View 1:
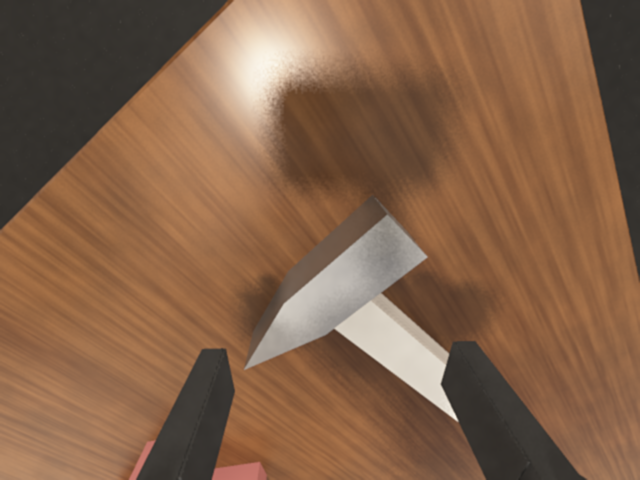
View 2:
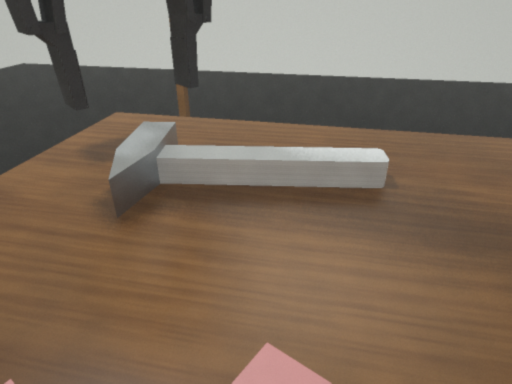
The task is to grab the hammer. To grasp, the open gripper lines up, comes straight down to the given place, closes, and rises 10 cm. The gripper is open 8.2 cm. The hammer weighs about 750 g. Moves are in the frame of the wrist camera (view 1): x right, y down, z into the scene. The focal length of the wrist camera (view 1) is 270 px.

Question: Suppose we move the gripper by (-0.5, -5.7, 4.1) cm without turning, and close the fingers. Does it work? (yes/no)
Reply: no
